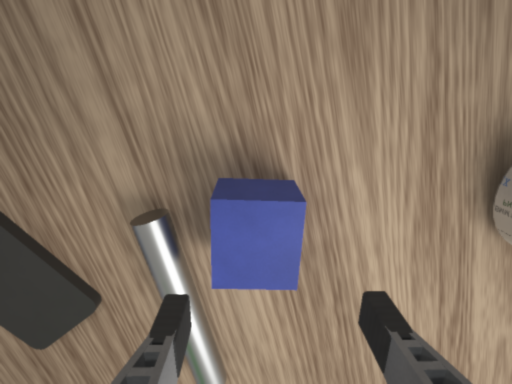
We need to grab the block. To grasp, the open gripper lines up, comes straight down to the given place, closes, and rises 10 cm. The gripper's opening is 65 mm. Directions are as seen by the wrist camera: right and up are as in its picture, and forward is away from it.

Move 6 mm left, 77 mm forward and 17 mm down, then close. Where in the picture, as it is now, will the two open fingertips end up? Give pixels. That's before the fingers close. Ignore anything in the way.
(209, 286) and (307, 284)

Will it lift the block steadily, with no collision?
No
